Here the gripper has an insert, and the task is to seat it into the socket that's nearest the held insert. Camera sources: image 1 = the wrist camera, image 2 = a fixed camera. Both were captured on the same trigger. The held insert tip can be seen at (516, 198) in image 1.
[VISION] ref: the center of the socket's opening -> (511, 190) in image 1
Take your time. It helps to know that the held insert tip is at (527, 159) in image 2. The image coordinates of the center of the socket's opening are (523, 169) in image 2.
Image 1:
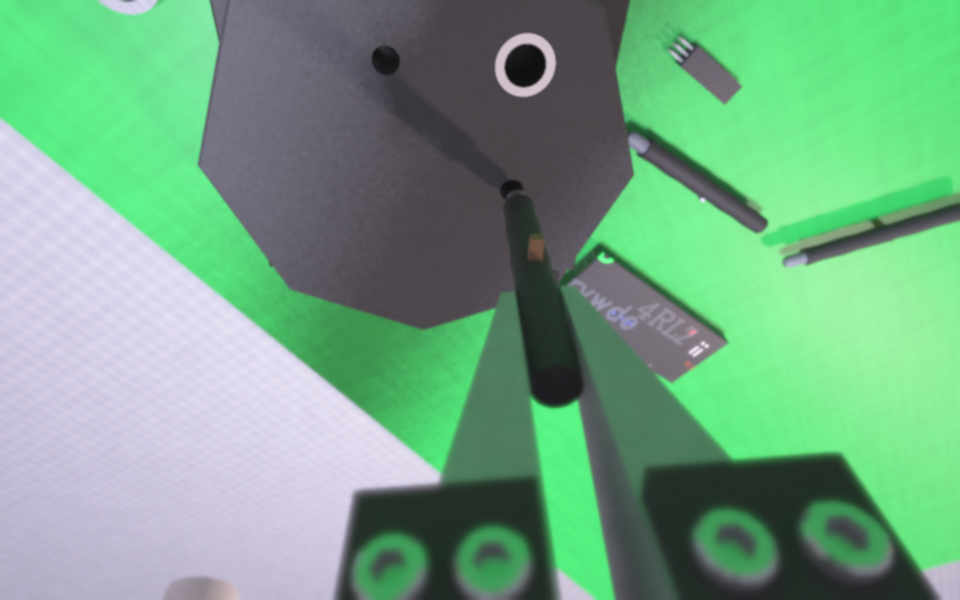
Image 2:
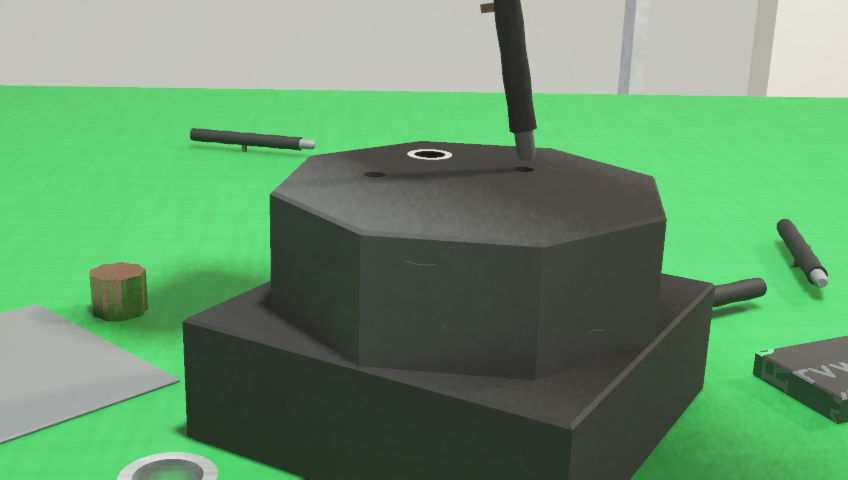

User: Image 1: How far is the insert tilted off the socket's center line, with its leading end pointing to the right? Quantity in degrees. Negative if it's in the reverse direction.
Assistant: 1
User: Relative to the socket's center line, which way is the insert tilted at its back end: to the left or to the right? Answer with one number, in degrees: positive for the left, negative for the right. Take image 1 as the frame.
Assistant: 1
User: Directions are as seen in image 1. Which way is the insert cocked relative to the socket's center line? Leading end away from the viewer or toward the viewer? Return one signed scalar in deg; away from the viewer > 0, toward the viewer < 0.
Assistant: 10
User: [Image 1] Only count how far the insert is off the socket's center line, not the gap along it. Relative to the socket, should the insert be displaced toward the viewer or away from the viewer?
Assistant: Toward the viewer
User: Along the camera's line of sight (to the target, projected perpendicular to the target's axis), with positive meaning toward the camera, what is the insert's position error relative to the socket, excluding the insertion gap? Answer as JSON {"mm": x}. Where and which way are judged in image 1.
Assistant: {"mm": -1.0}
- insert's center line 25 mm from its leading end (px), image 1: (523, 233)
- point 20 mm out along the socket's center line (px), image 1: (521, 228)
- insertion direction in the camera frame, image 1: [-0.06, -0.63, 0.78]
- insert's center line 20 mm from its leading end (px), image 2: (518, 95)
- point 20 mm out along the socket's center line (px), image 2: (526, 105)
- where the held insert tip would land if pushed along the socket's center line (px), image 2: (526, 168)
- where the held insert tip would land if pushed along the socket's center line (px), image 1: (515, 192)
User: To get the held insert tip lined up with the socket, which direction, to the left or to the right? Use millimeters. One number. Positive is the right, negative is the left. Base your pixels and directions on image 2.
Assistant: -1.0
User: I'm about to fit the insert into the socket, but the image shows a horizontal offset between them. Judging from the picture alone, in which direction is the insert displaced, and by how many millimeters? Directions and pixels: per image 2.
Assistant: Right, 1.0 mm.
